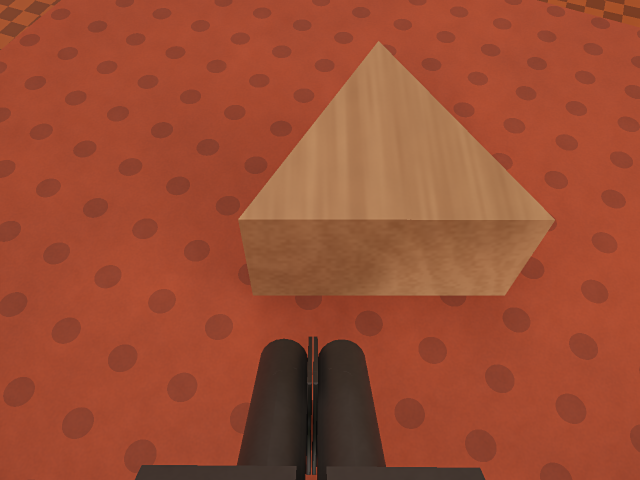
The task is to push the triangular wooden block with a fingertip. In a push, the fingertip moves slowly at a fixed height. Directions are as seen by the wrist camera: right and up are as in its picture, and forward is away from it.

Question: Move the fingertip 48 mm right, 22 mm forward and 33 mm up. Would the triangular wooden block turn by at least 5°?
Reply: Yes

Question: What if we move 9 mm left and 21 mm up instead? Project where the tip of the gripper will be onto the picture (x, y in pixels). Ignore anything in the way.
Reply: (273, 291)

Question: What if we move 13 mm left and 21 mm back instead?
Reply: (245, 402)

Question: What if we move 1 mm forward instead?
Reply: (312, 375)
